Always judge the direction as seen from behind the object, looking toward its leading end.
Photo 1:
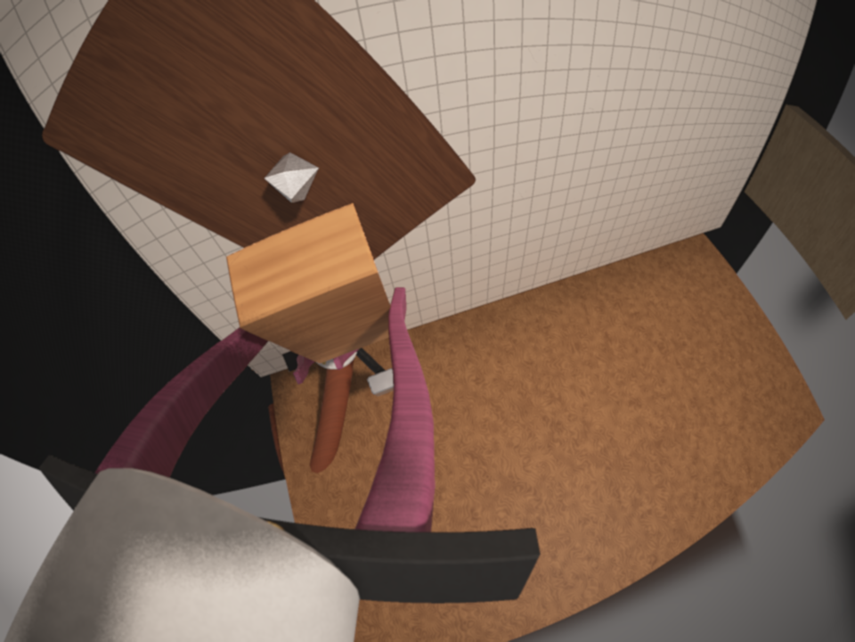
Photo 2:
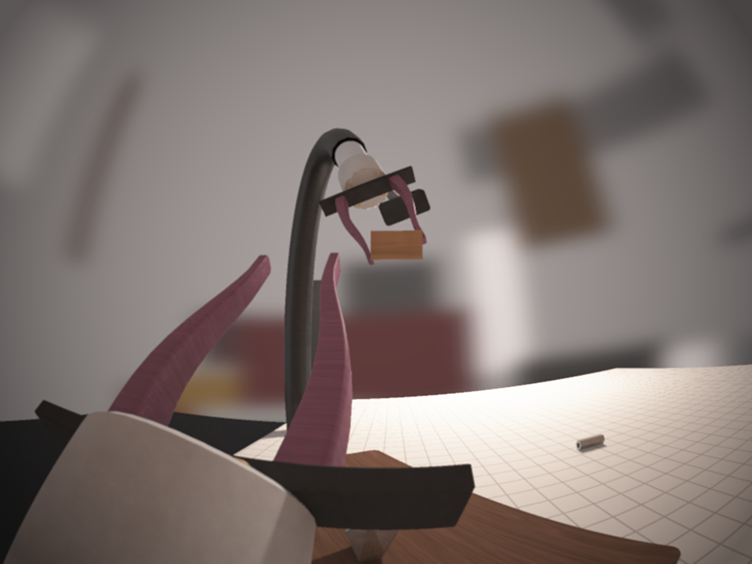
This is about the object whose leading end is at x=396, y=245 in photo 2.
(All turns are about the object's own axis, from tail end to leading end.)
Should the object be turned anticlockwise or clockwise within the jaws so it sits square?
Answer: Clockwise

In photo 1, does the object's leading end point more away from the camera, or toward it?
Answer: Away
